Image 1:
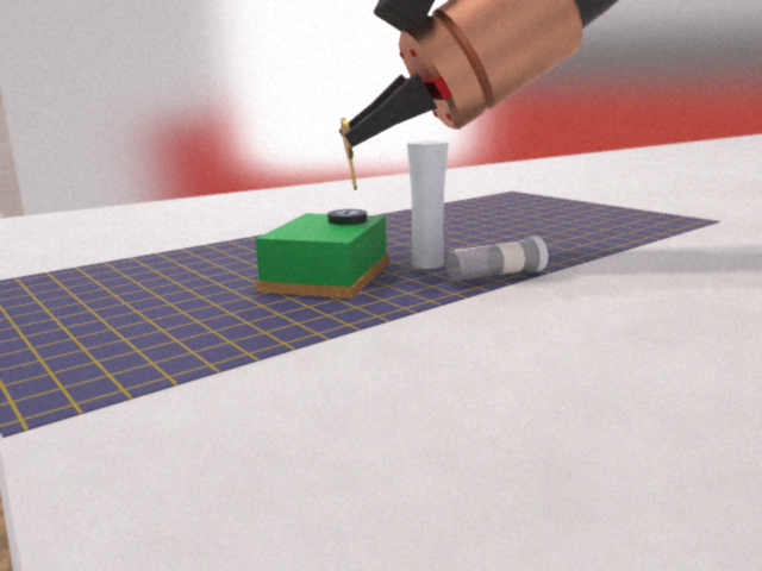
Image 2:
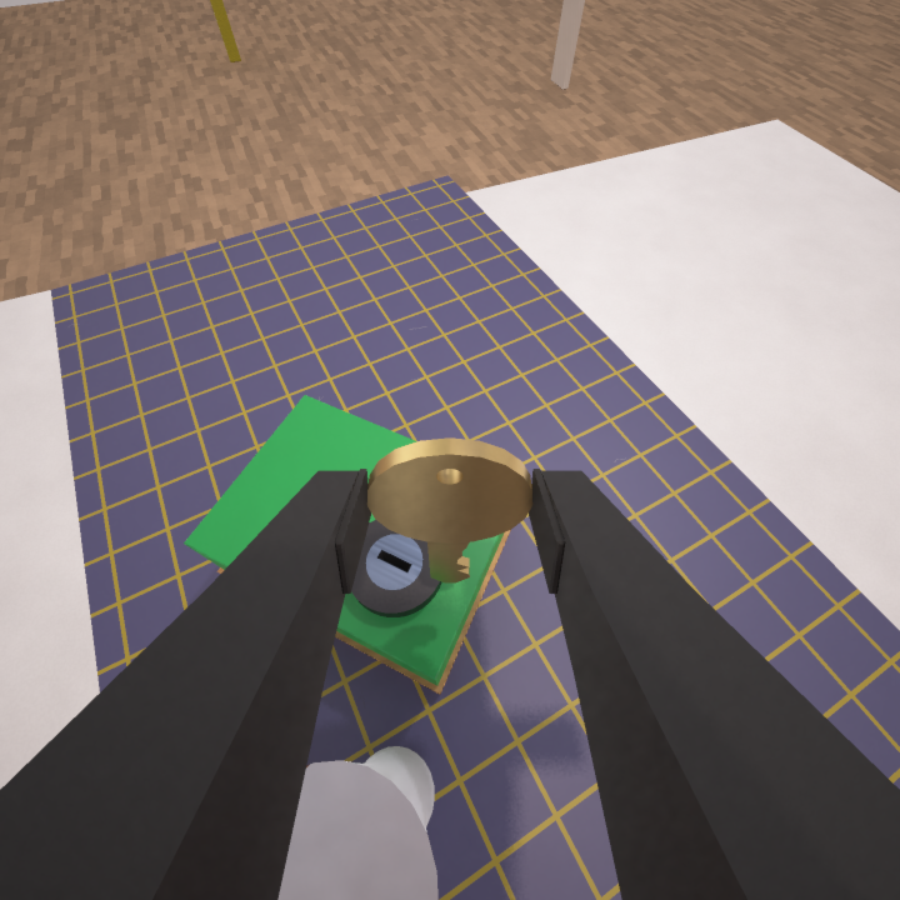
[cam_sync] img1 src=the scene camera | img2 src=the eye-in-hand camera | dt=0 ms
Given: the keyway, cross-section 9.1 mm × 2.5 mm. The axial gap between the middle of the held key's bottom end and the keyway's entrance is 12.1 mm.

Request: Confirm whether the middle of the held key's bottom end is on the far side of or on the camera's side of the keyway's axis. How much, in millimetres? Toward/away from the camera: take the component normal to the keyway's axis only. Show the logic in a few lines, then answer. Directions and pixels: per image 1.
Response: Image 1: bottom at (355, 189), keyway at (347, 212)
Image 2: bottom at (450, 578), keyway at (394, 561)
Let g be the gap along the axis, d the offset away from image 1's camera, and s the offset to the right in image 1
s ≈ 5.7 mm
In image 1 it looks 14.7 mm out along the axis: 0.98 g + 0.19 d = 14.7
In image 2 it looks 10.4 mm across the axis (right is positive): 0.87 d - 0.49 s = 10.4
Solving: g = 12.1 mm, d = 15.2 mm
=> 15.2 mm to the far side
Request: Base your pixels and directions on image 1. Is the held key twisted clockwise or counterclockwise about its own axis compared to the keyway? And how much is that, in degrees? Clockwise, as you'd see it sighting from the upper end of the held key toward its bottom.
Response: 26° counterclockwise
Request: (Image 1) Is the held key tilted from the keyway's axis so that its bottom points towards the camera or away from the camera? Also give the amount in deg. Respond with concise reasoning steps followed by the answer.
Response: If it were straight, the held key would be seen about 81° from end-on
It's seen about 80° from end-on
Its upper end leans 81 - 80 = 1° towards the camera, so its bottom points away from the camera
=> 1° away
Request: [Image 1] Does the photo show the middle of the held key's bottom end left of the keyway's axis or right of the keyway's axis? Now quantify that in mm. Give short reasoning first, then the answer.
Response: Bottom at (355, 189), keyway at (347, 212)
Gap along the axis ≈ 12.1 mm
Pushed straight in, it lands at (356, 207)
Its miss has a component of 8.8 px right
Scale that way ≈ 1.53 px/mm
Offset = 8.8 / 1.53 = 5.8 mm
=> 5.8 mm right
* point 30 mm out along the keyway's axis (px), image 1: (345, 165)
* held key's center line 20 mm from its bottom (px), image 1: (350, 159)
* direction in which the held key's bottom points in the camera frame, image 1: [0.15, 0.93, 0.32]
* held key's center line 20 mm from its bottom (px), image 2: (450, 536)
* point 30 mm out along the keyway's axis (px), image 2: (378, 516)
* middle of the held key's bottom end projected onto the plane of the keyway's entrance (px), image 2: (450, 591)
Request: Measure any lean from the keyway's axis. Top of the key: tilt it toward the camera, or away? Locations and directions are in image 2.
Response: Toward
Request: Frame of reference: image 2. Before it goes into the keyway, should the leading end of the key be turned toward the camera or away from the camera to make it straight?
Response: away
